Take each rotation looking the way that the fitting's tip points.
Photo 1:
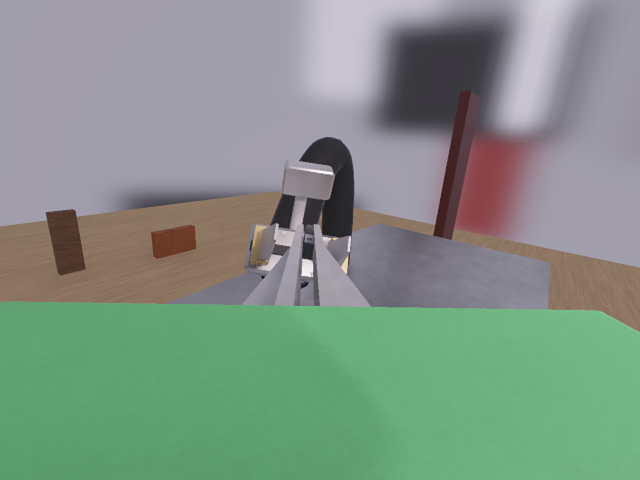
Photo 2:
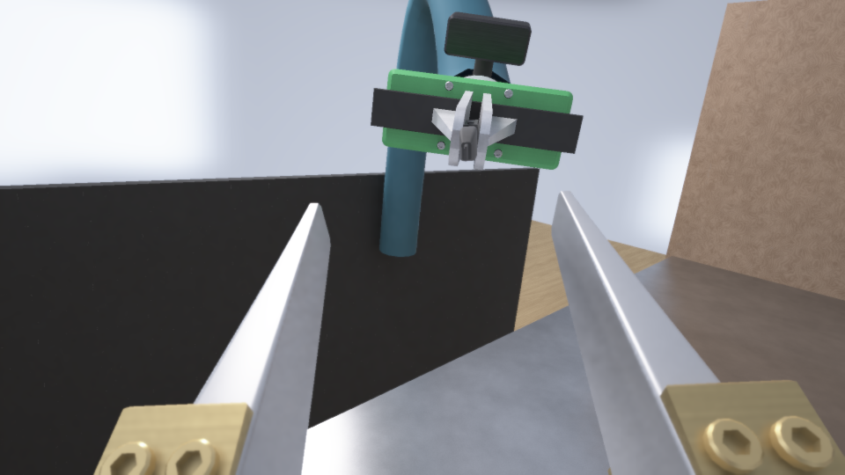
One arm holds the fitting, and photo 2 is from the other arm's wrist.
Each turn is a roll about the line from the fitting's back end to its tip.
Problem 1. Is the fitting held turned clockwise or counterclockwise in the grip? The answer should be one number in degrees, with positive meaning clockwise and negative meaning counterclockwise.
+10
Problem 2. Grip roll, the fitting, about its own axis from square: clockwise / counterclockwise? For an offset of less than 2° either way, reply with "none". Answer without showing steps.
clockwise
